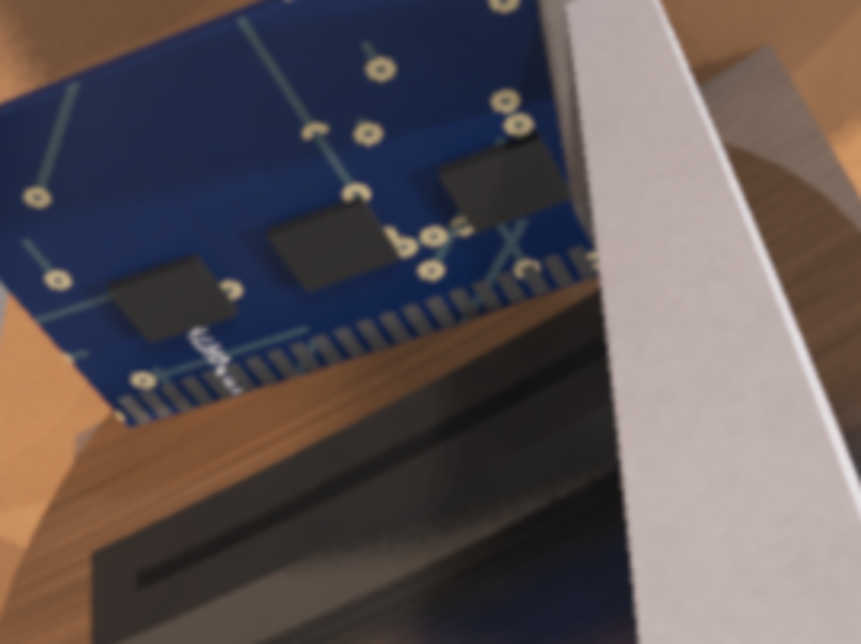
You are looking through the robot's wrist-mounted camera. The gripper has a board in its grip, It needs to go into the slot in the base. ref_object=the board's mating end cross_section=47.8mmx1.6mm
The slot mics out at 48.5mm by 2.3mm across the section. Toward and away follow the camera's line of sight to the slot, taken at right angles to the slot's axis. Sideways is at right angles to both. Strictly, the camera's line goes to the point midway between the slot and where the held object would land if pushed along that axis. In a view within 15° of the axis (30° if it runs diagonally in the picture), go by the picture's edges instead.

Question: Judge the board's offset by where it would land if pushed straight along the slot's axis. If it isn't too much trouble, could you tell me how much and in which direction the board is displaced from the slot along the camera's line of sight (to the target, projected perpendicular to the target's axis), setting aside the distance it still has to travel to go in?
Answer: 4.8 mm away from the camera
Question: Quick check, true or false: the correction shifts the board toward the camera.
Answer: True
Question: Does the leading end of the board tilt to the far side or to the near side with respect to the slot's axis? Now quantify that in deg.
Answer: far side, 5°
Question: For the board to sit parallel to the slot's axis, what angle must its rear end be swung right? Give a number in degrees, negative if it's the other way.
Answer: -5
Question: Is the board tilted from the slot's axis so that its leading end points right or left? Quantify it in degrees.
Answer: left, 5°
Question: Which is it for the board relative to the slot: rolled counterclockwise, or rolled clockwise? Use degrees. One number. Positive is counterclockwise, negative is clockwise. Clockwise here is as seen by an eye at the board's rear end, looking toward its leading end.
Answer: -7
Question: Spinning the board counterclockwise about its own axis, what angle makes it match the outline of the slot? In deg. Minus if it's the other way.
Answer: 7
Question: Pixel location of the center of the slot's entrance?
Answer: (377, 464)
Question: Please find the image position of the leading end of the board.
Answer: (384, 343)
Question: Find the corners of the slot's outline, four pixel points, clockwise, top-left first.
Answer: (134, 572), (639, 313), (646, 333), (135, 592)
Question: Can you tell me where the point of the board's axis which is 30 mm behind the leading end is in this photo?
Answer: (206, 90)
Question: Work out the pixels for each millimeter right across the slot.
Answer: 12.4
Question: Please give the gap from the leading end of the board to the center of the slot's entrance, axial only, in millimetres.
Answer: 5.0 mm
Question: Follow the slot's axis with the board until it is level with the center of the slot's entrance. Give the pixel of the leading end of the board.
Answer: (416, 377)
